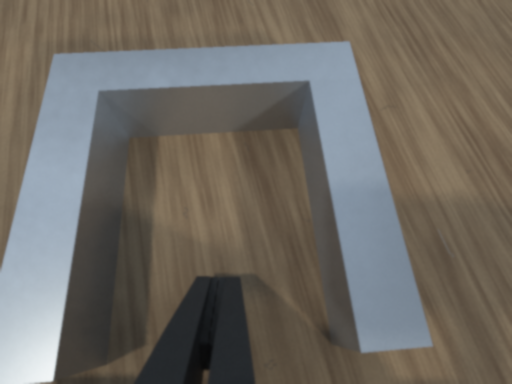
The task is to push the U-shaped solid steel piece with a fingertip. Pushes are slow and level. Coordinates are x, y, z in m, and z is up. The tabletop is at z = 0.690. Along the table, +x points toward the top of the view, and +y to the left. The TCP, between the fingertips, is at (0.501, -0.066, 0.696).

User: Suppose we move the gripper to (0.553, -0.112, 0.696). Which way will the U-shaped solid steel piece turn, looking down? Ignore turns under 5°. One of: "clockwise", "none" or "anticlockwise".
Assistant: anticlockwise
